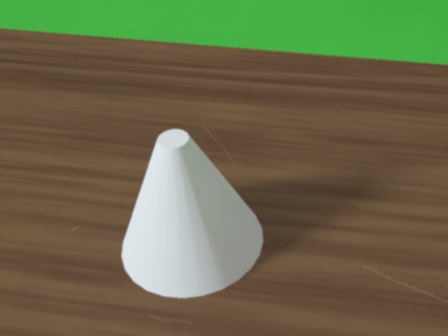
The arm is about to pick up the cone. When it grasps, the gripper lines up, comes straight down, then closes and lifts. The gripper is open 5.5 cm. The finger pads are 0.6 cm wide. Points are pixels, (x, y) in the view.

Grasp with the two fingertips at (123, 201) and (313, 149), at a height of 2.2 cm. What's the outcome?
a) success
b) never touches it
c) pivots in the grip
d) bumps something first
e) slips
a
